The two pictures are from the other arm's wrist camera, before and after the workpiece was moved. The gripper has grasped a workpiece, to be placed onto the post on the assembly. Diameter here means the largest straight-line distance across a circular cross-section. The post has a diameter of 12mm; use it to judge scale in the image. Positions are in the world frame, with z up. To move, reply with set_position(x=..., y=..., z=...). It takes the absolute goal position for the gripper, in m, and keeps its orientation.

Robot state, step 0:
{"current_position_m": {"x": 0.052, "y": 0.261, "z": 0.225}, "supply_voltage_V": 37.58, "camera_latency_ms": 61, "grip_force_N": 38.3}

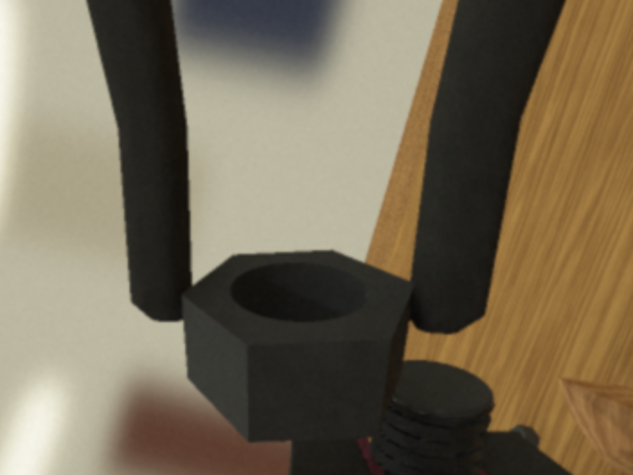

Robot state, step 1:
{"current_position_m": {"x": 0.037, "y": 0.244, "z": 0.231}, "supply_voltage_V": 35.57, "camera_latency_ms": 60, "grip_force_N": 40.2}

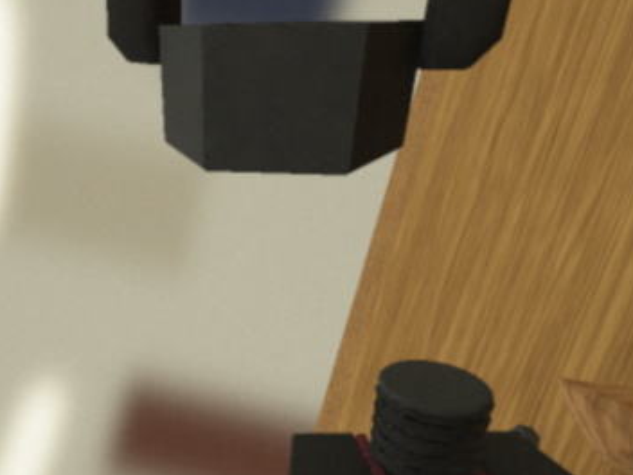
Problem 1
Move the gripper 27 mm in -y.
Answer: set_position(x=0.037, y=0.217, z=0.231)
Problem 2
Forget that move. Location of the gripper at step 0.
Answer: {"x": 0.052, "y": 0.261, "z": 0.225}
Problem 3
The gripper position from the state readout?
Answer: {"x": 0.037, "y": 0.244, "z": 0.231}
